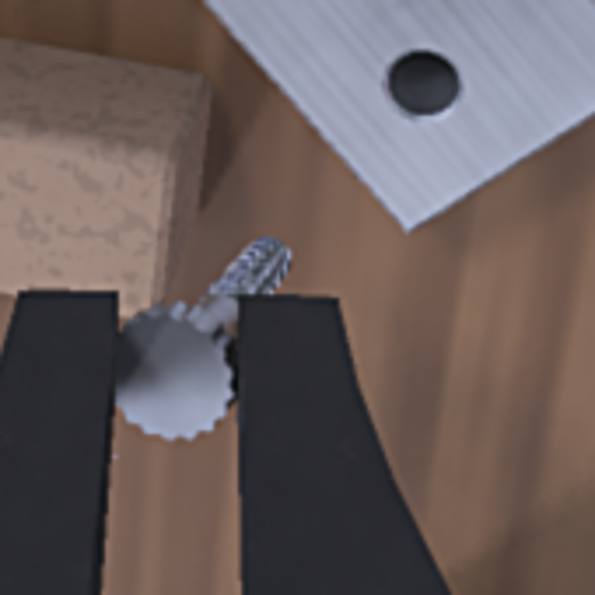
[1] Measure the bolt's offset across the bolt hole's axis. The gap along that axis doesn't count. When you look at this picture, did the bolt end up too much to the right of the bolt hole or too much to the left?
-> left

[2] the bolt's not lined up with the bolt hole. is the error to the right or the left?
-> to the left

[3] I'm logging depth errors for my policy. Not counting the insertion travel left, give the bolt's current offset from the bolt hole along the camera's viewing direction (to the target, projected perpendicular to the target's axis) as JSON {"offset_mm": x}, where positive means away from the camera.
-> {"offset_mm": 9.7}

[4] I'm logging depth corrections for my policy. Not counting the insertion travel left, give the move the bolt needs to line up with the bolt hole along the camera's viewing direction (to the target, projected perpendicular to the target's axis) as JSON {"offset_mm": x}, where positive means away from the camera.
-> {"offset_mm": -9.7}

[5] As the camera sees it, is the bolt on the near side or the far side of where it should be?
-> the far side

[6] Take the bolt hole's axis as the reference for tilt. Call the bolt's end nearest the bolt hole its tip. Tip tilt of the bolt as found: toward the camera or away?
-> As found, the tip is tilted 9.6° away from the camera.

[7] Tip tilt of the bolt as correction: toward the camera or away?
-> As correction, the tip should be tilted 9.6° toward the camera.

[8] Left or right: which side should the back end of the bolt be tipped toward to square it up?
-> Right

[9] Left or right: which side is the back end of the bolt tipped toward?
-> Left
